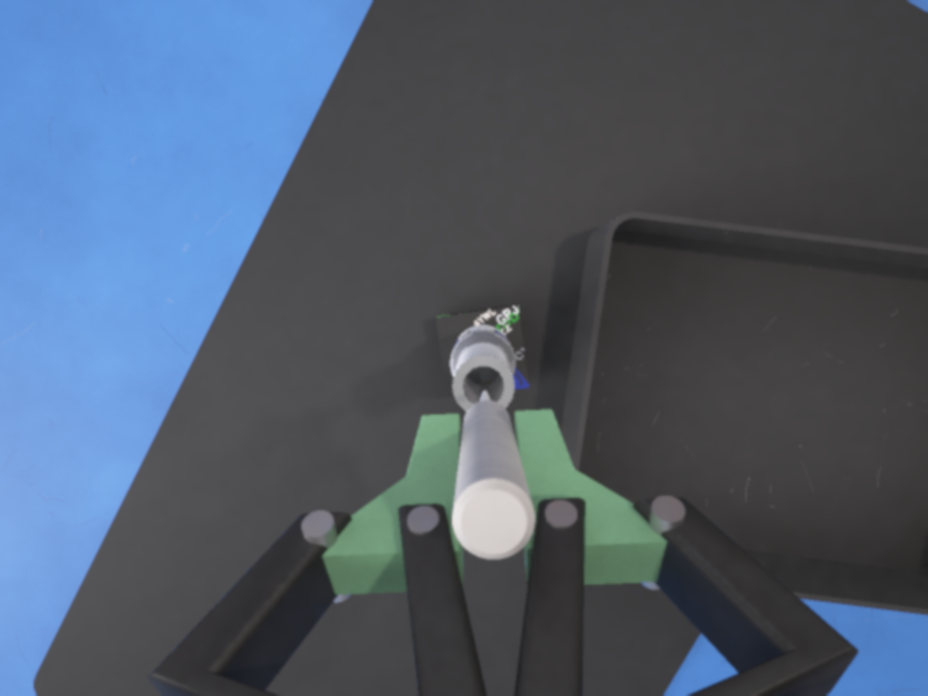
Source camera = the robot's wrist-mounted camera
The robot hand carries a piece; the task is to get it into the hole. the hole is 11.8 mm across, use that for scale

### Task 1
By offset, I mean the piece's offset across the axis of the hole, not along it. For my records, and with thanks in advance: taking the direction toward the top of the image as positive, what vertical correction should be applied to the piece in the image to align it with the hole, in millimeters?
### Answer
+1 mm
